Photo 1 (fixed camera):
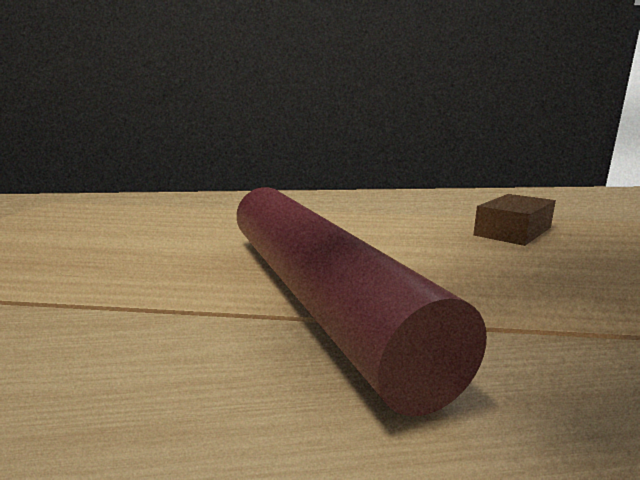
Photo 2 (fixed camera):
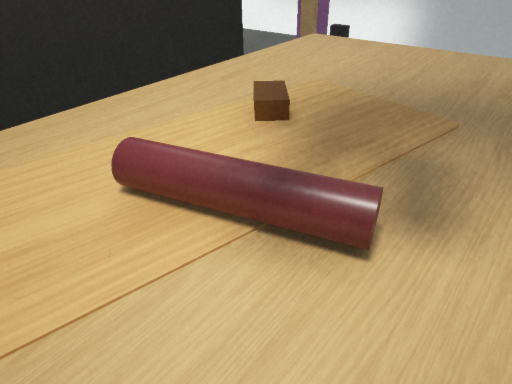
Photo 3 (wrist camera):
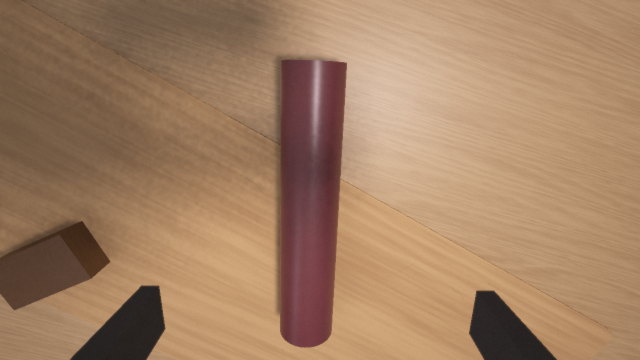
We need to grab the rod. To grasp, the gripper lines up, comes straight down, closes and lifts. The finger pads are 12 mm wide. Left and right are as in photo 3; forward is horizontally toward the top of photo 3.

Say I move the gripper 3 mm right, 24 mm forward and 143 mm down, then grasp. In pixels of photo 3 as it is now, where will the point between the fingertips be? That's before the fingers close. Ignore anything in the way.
(324, 125)

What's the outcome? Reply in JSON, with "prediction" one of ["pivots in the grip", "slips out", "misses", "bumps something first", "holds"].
{"prediction": "holds"}
